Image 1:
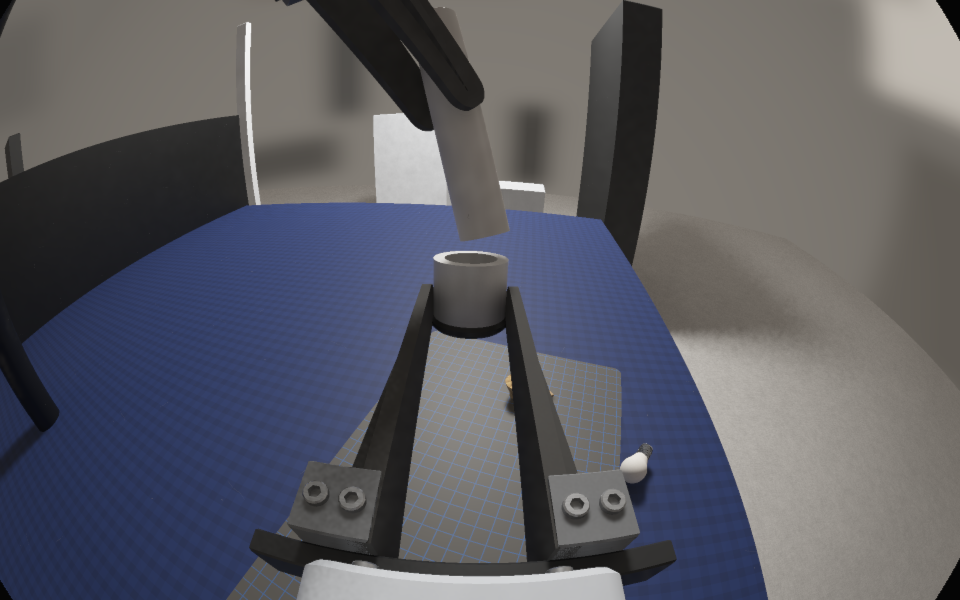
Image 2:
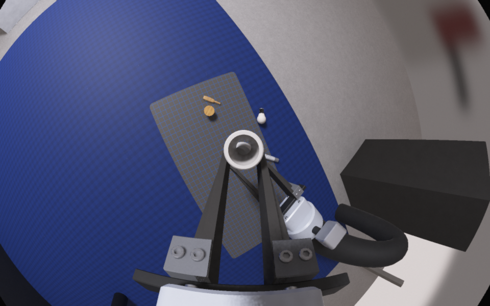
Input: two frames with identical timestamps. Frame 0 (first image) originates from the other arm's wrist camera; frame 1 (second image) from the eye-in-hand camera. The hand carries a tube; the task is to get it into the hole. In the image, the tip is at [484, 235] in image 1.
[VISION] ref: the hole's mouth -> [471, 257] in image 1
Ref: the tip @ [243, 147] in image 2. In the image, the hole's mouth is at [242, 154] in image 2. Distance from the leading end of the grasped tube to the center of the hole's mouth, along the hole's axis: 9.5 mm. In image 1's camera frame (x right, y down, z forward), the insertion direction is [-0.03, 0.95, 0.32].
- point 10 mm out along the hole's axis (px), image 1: [471, 236]
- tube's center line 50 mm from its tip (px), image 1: [461, 132]
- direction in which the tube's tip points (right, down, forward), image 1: [0.22, 0.94, 0.25]
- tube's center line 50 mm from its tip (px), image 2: [243, 148]
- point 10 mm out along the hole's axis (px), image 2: [244, 154]
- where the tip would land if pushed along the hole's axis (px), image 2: [242, 148]
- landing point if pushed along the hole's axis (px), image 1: [484, 255]
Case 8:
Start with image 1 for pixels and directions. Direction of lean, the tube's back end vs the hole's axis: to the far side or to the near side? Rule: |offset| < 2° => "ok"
far side
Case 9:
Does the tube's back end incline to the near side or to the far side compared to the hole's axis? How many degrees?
far side, 4°
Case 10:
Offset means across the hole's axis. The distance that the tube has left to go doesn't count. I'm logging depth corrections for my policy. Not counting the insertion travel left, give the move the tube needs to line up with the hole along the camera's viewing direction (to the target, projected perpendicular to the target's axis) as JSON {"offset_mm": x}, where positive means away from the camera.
{"offset_mm": -6.6}
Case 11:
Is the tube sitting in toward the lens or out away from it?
out
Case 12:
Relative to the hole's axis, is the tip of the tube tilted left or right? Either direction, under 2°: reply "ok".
right
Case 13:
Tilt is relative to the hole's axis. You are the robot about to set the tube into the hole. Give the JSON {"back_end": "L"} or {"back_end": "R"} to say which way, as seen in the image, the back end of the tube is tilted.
{"back_end": "L"}
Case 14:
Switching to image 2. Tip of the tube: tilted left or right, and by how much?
Right by 13°
